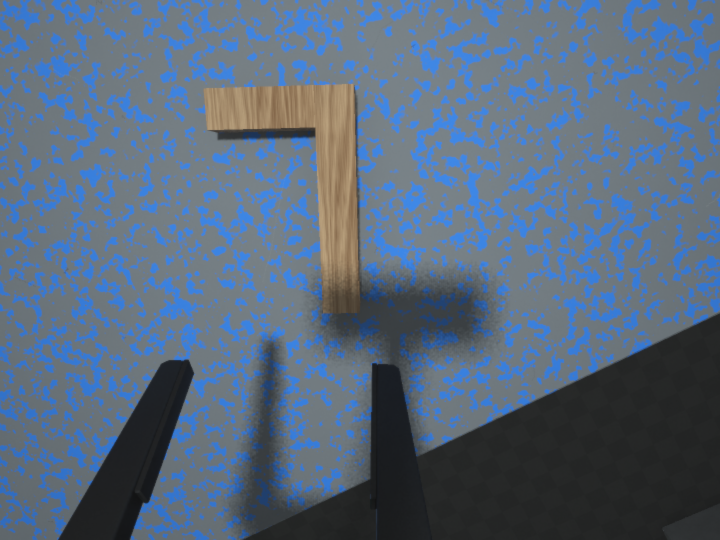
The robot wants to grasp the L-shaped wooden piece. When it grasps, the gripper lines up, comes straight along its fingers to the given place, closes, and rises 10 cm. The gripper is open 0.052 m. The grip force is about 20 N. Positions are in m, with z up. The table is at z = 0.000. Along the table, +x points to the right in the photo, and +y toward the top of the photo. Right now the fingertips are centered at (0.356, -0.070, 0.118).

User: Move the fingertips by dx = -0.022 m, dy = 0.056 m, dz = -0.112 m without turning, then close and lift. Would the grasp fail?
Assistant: Yes.
